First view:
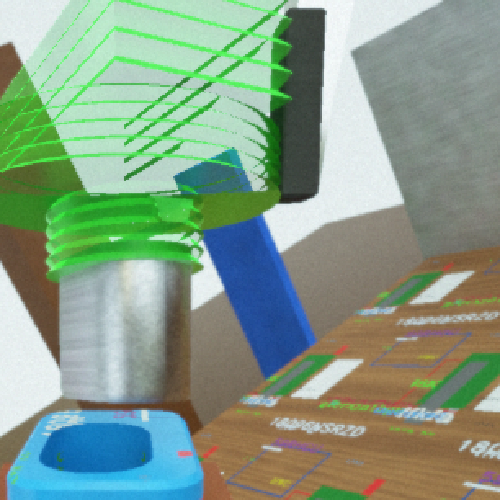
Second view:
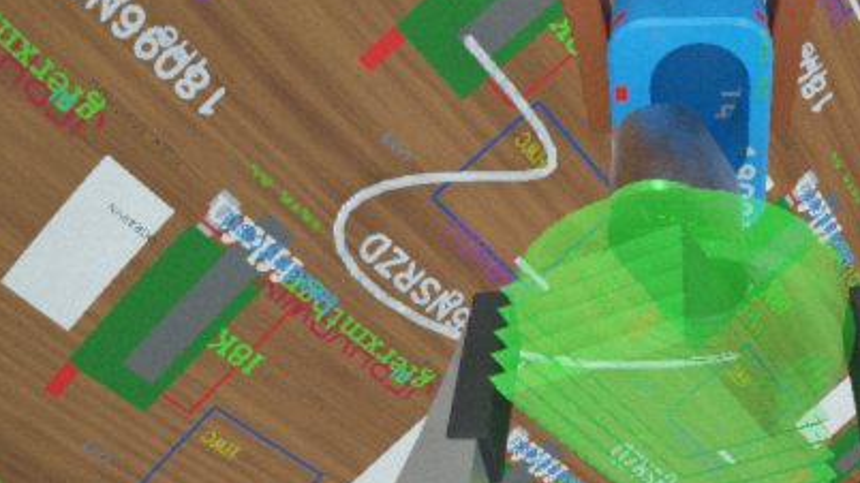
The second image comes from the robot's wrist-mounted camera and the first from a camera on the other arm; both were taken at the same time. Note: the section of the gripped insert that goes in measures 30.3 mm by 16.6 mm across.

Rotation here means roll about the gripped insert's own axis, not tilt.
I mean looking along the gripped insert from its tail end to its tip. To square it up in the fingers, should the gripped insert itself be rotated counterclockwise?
No
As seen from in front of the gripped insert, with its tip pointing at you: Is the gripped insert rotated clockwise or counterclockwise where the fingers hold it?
Clockwise
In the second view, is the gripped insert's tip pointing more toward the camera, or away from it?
Away
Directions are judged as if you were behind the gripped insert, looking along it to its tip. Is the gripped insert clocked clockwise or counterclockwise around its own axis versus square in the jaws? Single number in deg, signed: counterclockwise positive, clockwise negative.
26.4
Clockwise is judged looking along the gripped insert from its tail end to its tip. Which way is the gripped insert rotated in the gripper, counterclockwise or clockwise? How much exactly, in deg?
Counterclockwise, 26.4°
